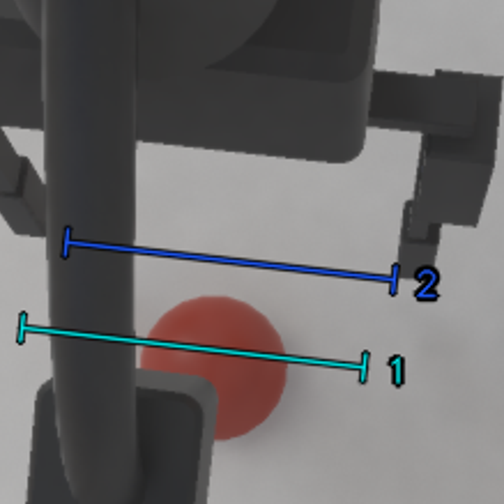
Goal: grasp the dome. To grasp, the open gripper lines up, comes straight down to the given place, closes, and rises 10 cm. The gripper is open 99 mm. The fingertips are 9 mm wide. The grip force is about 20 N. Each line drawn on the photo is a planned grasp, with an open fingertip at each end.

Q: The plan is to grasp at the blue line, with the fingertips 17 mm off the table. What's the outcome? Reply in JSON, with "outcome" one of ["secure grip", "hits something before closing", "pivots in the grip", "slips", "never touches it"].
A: {"outcome": "never touches it"}
